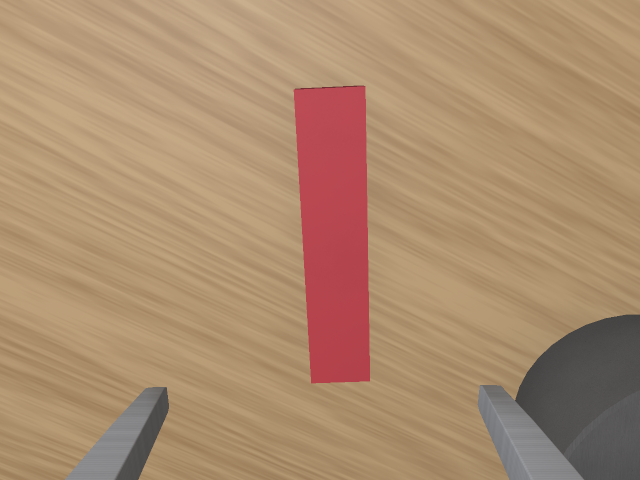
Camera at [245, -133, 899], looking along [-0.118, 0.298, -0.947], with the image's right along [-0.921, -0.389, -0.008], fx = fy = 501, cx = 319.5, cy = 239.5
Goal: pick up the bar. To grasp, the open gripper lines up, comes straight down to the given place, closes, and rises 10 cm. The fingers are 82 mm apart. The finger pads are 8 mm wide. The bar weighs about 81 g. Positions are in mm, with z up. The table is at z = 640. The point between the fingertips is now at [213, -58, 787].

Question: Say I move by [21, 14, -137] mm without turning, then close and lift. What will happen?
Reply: A finger hits the bar on the way in.

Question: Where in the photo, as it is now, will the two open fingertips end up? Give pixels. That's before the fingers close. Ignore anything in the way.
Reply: [198, 243] and [354, 241]

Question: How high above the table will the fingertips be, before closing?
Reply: 9 mm
